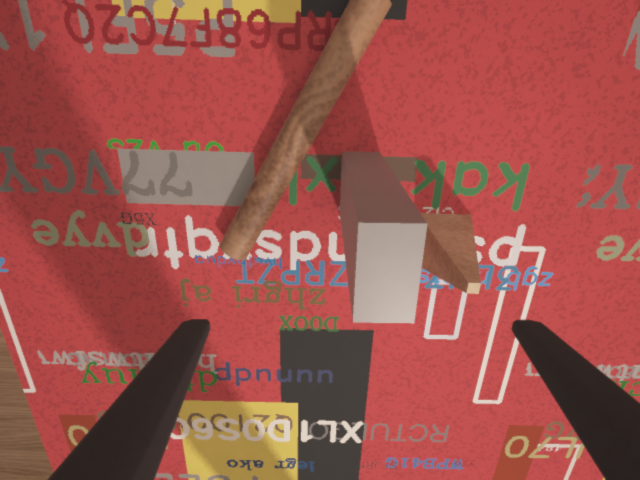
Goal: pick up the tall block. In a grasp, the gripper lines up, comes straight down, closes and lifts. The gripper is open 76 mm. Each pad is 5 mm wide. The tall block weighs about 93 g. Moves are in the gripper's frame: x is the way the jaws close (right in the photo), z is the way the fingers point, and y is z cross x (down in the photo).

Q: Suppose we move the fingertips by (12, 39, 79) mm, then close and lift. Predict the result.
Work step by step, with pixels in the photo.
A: Open fingertips: (286, 293) and (446, 293)
Their height above the table: 75 mm
Way in: clear.
Between the pads: nothing. They close 10 mm to the side of it.
Answer: The fingers miss it, and close on air.
